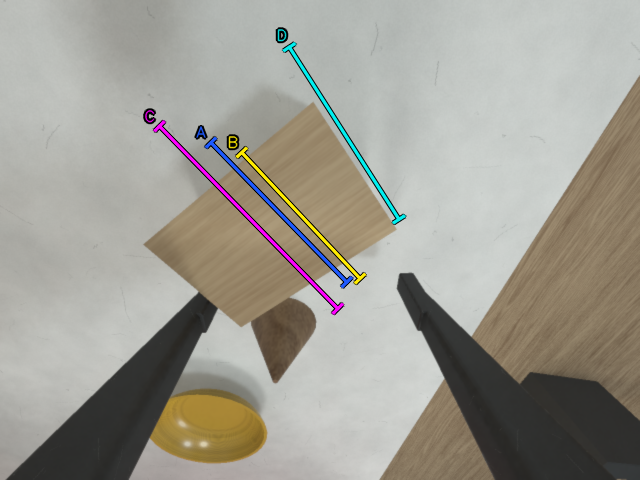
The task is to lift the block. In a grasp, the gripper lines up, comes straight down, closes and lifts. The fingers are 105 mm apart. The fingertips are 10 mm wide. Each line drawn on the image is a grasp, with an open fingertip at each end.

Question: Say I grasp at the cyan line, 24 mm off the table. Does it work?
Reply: No
